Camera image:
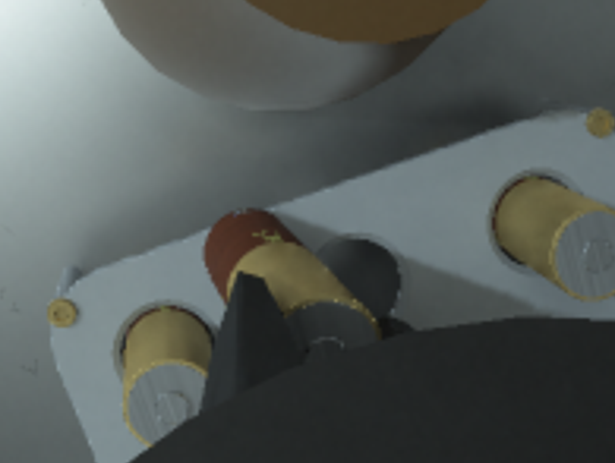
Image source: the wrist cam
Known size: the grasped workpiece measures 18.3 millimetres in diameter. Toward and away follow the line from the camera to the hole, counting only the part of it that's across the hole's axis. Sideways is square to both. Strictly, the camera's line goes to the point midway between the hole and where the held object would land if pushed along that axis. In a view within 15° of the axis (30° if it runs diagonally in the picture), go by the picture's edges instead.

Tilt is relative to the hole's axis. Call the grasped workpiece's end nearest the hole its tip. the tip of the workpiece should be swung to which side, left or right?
right
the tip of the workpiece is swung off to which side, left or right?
left
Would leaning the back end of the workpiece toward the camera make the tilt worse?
No
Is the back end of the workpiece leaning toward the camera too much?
No
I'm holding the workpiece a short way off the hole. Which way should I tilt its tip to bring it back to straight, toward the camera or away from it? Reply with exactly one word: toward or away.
away
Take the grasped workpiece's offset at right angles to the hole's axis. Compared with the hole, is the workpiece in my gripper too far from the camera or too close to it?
It's too close to the camera.
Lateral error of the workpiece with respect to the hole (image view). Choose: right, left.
Left
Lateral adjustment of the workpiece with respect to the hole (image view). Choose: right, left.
Right
